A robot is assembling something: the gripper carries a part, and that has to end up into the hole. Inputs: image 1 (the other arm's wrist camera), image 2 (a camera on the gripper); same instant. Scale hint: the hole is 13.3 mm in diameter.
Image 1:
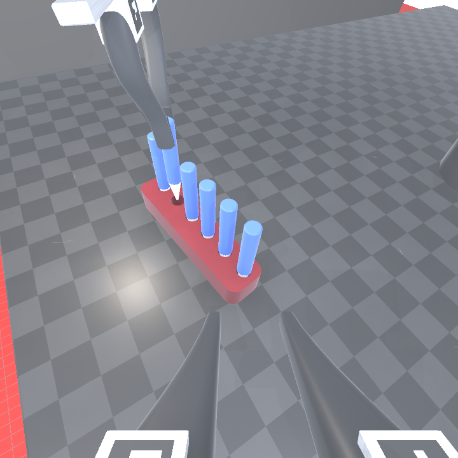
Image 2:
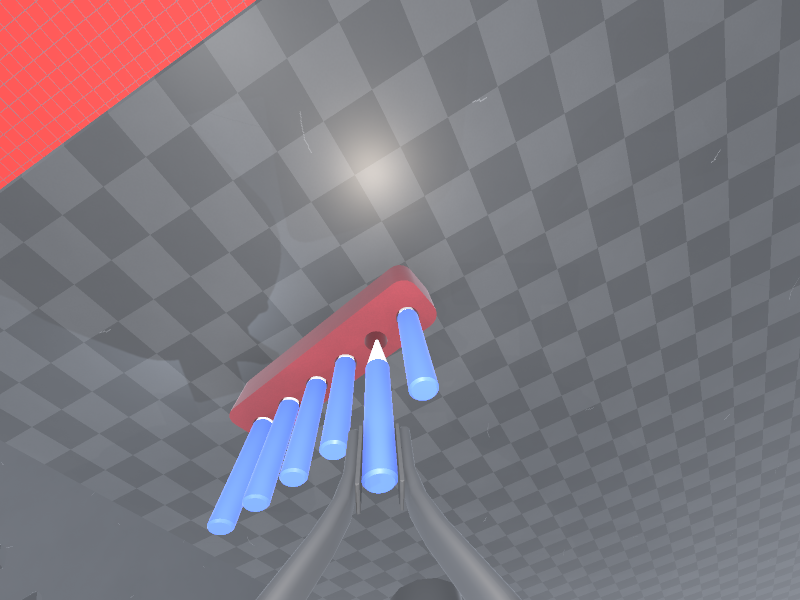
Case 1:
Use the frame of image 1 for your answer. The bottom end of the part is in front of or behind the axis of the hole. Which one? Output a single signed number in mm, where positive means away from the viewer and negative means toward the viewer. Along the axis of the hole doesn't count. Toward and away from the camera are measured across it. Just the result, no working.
0.7
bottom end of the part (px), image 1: (177, 199)
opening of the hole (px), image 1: (177, 200)
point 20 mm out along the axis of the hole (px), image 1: (175, 185)
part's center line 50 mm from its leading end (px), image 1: (170, 156)
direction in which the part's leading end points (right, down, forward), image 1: [-0.05, 0.58, 0.81]
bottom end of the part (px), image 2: (376, 341)
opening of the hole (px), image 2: (375, 341)
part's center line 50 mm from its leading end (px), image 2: (378, 407)
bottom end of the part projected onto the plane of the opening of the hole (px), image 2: (376, 340)
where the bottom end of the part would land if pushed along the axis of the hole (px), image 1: (177, 199)
